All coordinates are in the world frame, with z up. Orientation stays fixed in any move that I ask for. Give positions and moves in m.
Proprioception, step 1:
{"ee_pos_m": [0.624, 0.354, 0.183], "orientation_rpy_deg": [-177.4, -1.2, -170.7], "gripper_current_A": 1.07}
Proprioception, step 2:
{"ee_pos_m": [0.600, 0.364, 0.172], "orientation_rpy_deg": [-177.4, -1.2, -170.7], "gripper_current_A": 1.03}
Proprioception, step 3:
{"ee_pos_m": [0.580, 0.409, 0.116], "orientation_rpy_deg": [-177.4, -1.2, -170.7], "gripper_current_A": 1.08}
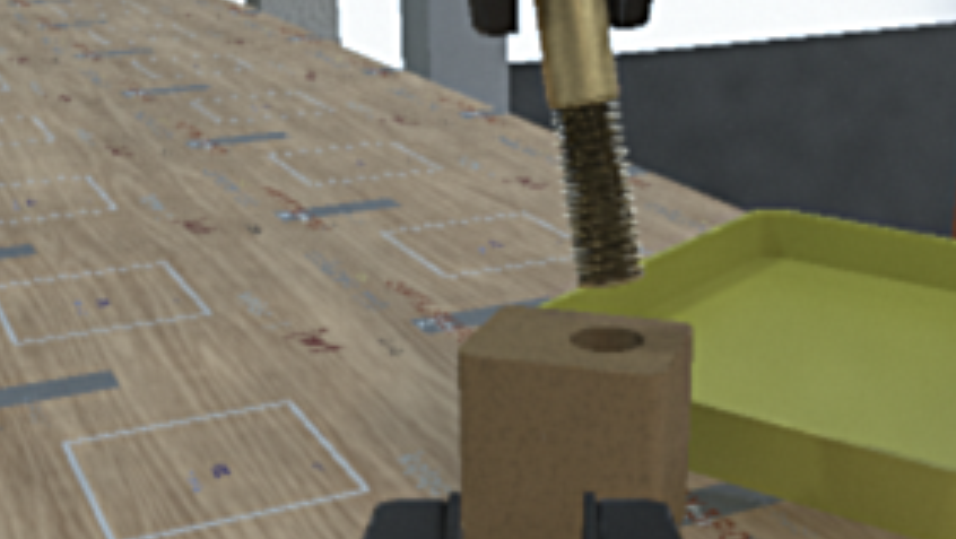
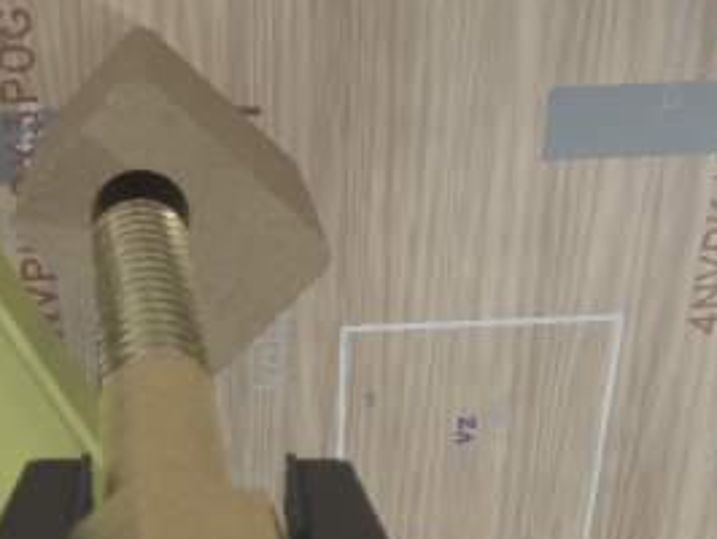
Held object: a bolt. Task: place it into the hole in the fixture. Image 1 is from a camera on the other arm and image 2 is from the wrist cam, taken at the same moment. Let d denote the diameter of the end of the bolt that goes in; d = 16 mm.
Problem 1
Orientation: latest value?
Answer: [-177.4, -1.2, -170.7]

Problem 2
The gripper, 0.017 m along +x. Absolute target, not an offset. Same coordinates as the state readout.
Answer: [0.597, 0.409, 0.116]

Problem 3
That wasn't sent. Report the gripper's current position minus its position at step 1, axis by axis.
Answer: [-0.044, 0.055, -0.067]
